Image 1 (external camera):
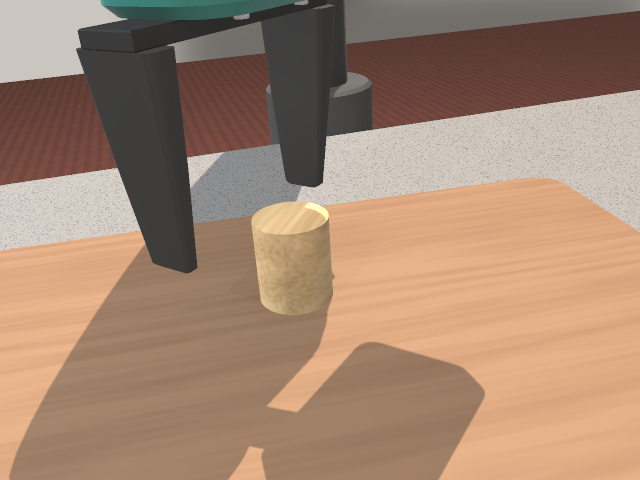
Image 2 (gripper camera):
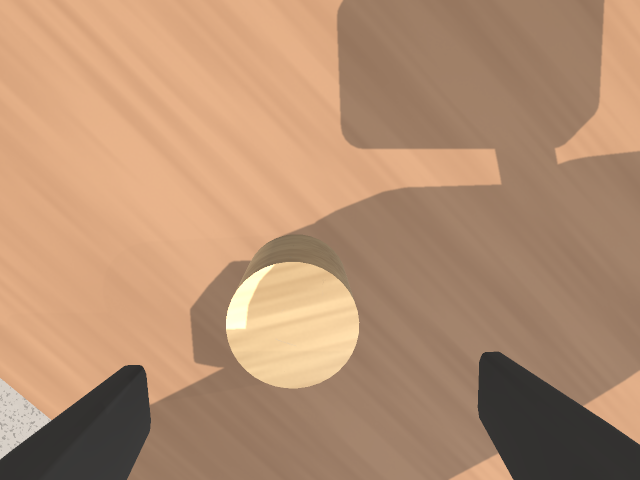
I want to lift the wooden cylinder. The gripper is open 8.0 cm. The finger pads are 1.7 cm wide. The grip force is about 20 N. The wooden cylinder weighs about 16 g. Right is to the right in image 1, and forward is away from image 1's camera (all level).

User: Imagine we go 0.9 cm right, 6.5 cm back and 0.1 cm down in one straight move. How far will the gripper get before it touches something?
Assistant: About 2.7 cm
